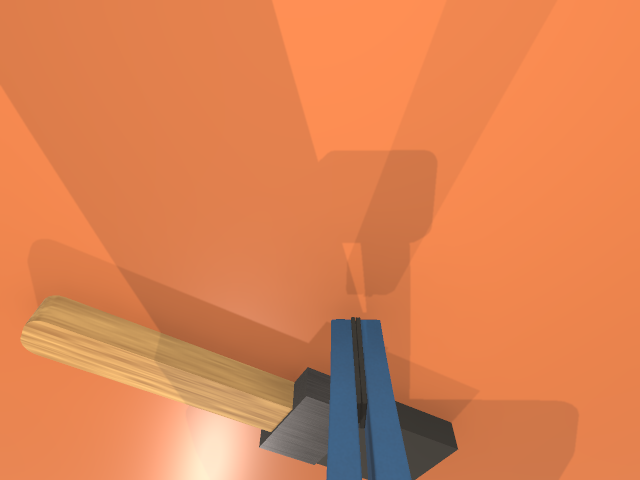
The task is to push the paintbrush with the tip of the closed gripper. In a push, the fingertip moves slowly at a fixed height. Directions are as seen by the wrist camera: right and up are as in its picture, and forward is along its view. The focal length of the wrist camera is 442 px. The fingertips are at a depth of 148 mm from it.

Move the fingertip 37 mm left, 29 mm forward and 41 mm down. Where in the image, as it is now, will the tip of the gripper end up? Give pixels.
(256, 416)

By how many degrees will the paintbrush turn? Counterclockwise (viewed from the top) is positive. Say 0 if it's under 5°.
18

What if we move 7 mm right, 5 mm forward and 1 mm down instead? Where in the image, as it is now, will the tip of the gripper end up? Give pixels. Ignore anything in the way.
(373, 329)

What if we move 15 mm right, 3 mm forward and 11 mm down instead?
(398, 359)
